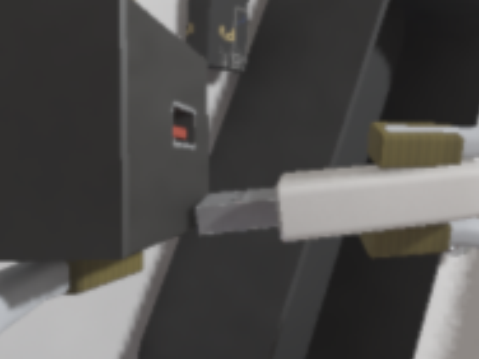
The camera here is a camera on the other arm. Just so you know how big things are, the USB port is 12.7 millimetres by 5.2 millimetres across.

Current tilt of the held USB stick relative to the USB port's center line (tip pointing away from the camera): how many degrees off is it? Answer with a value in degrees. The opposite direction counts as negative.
0
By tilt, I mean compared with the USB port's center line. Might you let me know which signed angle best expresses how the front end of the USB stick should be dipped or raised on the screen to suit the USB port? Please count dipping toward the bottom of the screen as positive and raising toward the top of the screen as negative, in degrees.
-6°
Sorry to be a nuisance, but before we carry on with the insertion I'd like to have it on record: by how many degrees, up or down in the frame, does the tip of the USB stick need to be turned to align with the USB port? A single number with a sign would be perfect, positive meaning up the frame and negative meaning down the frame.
+6°
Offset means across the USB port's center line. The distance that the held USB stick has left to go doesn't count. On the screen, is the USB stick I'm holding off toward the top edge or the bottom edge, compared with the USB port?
bottom
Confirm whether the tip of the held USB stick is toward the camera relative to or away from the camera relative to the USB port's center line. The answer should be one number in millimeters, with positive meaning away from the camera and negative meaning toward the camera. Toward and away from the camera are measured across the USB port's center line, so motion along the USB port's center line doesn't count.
+6.7
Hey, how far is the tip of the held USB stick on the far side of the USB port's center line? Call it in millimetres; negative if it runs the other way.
+6.7
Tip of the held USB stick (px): (203, 213)
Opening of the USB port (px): (184, 126)
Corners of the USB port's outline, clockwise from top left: (173, 104), (194, 112), (194, 145), (173, 141)
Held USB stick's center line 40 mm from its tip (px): (446, 188)
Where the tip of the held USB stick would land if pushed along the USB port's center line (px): (195, 213)
